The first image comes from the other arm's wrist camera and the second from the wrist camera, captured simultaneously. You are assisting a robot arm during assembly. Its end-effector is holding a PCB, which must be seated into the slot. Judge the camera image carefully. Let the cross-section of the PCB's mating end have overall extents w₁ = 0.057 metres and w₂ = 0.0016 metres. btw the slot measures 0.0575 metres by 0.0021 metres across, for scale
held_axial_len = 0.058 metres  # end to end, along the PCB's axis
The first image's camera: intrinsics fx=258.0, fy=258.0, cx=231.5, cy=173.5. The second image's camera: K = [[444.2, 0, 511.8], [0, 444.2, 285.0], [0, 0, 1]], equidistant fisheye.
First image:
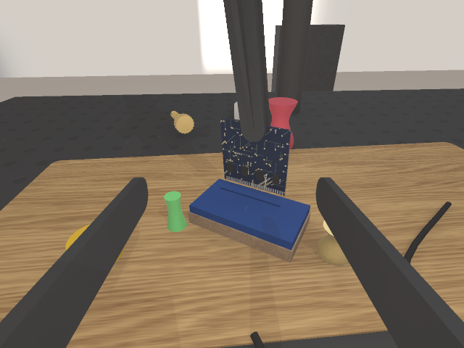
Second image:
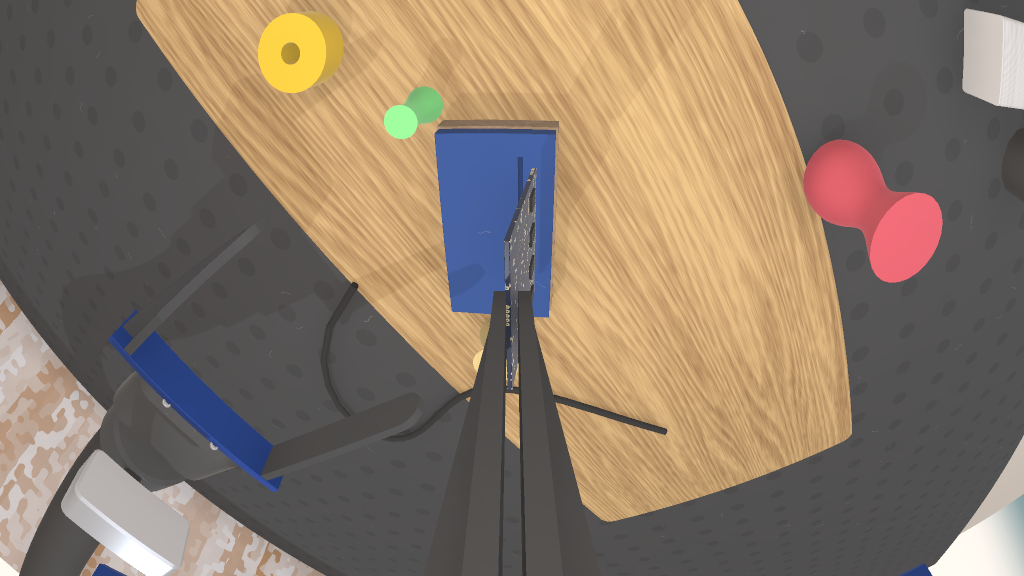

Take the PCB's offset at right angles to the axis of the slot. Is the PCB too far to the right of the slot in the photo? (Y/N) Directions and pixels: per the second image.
Y

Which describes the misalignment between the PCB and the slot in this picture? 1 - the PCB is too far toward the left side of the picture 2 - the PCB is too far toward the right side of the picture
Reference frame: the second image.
2

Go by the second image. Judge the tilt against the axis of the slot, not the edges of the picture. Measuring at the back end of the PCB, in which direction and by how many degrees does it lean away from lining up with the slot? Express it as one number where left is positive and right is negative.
+3°

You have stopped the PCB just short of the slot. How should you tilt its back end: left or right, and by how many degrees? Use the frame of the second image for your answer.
Right, 3°
